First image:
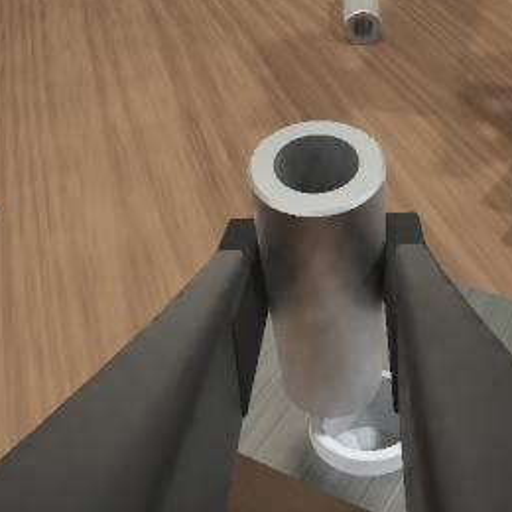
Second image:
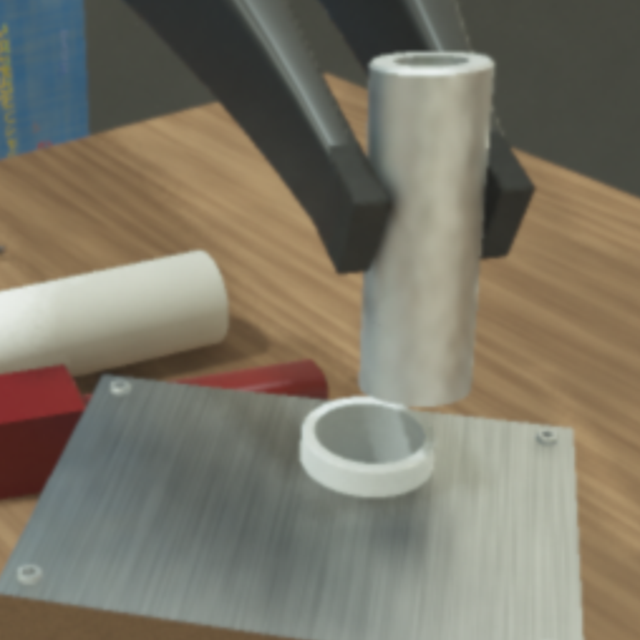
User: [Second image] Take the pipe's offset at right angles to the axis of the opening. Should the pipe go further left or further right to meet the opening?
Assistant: left
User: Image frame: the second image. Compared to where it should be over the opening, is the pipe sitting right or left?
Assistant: right
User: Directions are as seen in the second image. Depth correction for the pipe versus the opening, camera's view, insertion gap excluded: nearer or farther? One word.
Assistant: nearer
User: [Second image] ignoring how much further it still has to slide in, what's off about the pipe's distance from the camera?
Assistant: it's too far
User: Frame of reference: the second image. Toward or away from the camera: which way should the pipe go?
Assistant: Toward the camera
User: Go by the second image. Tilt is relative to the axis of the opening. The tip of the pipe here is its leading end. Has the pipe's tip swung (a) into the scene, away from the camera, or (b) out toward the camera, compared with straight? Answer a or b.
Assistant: b
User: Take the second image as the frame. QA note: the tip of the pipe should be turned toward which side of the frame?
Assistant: Left
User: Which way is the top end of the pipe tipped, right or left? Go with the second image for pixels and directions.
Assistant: It's tipped left.
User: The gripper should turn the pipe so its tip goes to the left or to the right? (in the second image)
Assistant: So the tip goes to the left.
